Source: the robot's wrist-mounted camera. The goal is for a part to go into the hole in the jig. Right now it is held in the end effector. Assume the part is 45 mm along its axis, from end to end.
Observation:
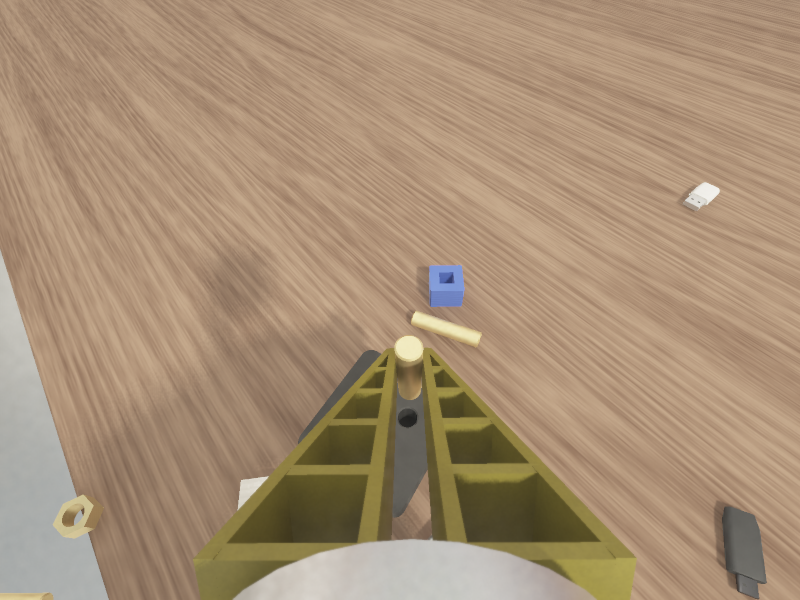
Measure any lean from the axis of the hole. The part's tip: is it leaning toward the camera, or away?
away
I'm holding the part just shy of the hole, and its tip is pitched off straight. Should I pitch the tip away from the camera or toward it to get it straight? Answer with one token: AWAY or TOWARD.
TOWARD
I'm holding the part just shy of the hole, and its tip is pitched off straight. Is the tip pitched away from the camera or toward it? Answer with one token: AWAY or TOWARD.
AWAY
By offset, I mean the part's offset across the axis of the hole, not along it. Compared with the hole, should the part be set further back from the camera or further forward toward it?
Further back
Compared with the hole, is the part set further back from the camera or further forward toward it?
Further forward
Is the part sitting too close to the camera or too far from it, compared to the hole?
Too close
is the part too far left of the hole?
no
